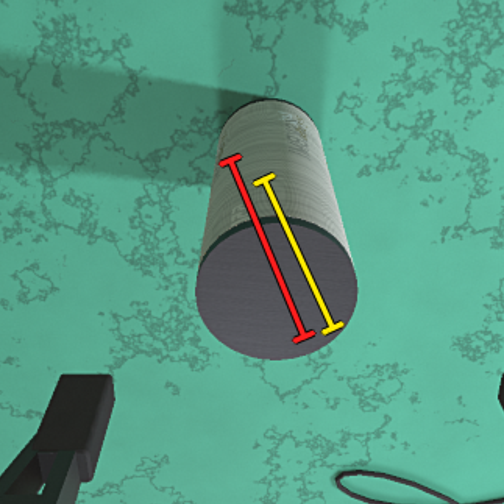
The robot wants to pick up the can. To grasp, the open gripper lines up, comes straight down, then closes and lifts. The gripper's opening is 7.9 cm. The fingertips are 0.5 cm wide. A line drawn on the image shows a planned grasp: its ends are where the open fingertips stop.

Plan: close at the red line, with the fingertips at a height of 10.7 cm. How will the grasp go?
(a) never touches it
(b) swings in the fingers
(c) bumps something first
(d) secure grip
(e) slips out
d
